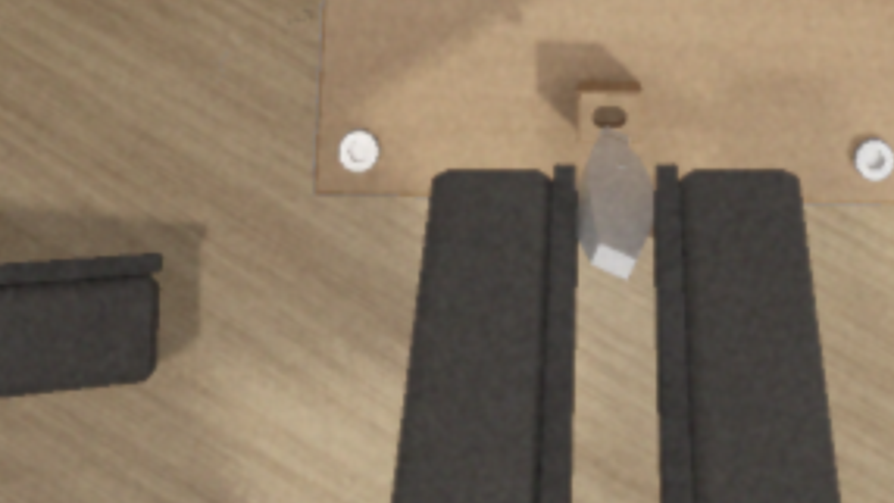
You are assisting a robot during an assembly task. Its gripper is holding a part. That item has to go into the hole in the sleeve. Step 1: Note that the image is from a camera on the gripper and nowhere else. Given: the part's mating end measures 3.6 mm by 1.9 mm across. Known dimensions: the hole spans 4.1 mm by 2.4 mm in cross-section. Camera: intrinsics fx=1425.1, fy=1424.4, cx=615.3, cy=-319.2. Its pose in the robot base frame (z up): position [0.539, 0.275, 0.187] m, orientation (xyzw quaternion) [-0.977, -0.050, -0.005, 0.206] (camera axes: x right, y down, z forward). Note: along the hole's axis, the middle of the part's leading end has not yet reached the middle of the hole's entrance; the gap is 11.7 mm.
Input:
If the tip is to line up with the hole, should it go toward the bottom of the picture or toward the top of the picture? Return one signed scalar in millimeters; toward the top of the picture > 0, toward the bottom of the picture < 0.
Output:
0.3

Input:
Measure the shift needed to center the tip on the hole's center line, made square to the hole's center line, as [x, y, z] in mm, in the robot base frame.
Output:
[-0.3, 0.2, 0.1]

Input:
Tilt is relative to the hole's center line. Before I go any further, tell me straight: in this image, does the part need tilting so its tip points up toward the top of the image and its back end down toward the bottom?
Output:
No

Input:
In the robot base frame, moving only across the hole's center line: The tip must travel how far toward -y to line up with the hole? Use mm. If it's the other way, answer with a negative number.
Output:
-0.2

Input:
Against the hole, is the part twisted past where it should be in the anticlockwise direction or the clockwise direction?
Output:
clockwise

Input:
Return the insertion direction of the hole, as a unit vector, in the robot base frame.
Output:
[-0.02, 0.27, -0.96]

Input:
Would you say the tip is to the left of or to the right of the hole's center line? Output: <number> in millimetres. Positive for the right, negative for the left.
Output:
0.2

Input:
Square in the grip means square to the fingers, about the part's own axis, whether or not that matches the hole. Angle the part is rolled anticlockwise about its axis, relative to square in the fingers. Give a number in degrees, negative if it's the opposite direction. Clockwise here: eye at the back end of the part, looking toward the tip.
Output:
-24

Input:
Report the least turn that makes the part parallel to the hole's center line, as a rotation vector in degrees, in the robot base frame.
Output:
[-8, 1, 0]

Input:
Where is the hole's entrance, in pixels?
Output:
(609, 117)

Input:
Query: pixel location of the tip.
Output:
(613, 137)

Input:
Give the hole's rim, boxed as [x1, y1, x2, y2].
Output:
[592, 106, 626, 128]

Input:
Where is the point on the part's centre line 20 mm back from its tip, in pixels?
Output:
(613, 202)

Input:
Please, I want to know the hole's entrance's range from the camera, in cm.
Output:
17.4 cm

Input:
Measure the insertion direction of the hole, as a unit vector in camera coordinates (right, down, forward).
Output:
[-0.02, 0.14, 0.99]

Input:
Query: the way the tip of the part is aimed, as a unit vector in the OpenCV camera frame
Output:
[0.00, 0.01, 1.00]

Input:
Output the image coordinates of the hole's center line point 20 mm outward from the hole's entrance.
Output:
(613, 148)

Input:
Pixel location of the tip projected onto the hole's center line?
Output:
(611, 134)

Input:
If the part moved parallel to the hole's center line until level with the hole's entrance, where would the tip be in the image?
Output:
(611, 119)

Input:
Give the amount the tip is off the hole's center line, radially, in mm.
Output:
0.4
